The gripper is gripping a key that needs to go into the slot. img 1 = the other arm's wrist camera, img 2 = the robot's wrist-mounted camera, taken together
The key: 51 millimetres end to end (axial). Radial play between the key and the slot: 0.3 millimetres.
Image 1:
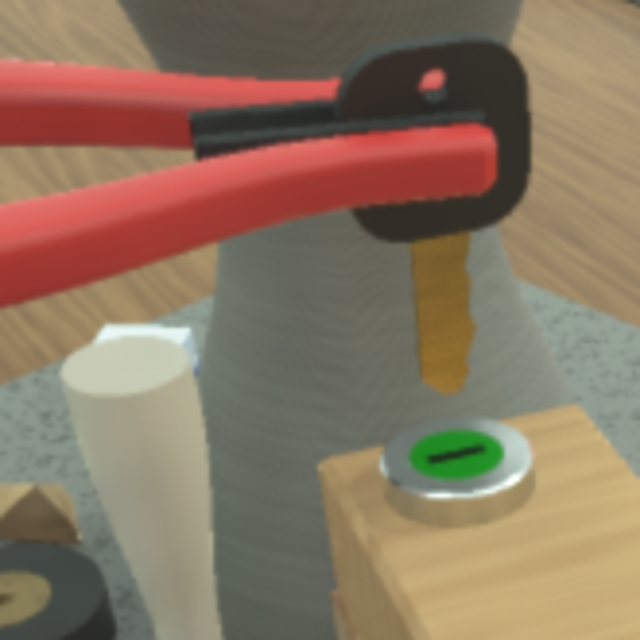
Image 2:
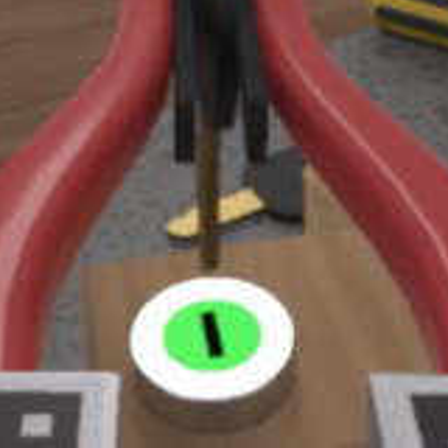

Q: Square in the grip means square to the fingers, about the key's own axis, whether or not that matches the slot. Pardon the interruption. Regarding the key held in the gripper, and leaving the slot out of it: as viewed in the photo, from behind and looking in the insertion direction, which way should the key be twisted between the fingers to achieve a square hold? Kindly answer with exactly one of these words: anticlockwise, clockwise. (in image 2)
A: clockwise
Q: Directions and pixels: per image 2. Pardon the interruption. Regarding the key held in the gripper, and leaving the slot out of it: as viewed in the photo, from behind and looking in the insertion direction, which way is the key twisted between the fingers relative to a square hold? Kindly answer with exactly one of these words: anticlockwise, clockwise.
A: anticlockwise
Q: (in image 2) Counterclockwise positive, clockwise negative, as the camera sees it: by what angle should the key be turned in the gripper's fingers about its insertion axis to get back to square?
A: -8°
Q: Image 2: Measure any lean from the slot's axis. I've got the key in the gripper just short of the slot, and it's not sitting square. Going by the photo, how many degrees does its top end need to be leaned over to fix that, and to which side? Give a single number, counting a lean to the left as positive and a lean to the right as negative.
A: 4°
